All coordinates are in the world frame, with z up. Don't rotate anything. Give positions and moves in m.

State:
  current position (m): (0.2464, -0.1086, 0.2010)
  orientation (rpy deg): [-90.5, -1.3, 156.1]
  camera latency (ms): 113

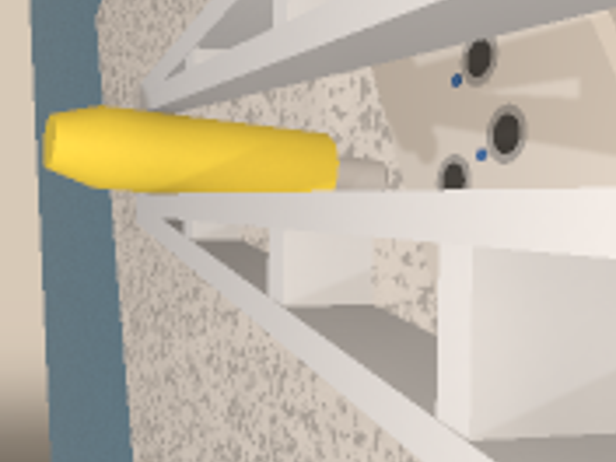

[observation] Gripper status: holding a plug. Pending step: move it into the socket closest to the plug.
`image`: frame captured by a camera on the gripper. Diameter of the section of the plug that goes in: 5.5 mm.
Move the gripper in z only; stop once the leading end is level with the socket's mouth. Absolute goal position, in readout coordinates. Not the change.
(0.2464, -0.1086, 0.1897)
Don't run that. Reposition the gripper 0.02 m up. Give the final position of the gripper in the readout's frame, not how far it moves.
(0.2464, -0.1086, 0.2210)
